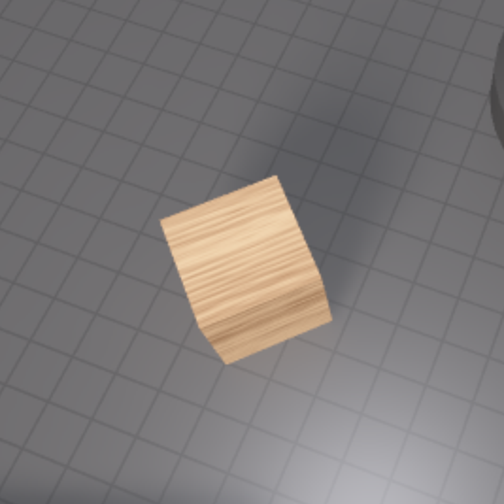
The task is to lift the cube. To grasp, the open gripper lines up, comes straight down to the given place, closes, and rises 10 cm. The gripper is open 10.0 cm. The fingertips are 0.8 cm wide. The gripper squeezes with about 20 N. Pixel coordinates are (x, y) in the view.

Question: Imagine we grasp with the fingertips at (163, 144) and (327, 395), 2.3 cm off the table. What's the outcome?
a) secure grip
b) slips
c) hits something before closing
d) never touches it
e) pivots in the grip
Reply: a
